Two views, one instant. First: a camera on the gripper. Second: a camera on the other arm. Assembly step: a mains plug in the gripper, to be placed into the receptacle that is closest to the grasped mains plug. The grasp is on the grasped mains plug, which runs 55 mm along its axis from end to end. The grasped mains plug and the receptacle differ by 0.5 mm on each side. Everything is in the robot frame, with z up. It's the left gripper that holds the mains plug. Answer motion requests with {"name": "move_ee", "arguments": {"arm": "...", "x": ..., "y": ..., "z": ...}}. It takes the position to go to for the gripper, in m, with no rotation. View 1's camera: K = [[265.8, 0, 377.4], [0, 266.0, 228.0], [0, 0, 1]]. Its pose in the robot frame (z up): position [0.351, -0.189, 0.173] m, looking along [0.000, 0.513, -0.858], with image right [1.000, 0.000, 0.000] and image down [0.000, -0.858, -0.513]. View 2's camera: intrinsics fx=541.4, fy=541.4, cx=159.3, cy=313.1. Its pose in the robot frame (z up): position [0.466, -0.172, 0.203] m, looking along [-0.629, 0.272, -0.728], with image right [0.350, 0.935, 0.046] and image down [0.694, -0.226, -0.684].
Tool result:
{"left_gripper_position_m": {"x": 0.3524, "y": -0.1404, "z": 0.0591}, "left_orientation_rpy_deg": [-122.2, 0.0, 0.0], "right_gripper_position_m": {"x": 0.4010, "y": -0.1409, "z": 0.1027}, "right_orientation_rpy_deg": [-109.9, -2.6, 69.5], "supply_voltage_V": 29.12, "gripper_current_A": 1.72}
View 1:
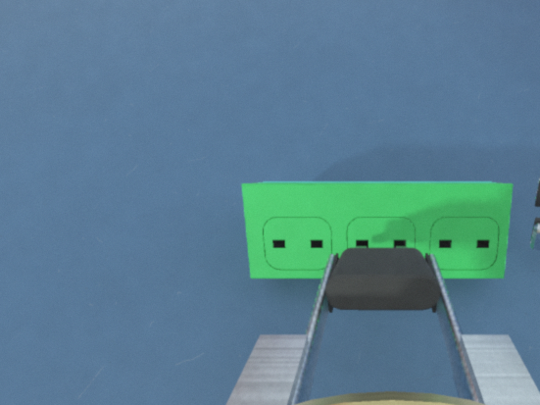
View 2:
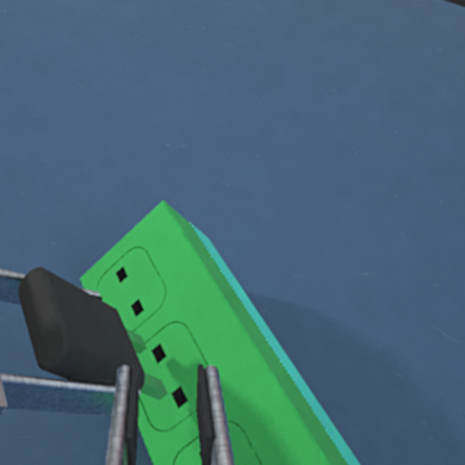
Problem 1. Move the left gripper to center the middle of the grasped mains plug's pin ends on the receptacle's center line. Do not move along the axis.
{"name": "move_ee", "arguments": {"arm": "left", "x": 0.3524, "y": -0.1400, "z": 0.0594}}
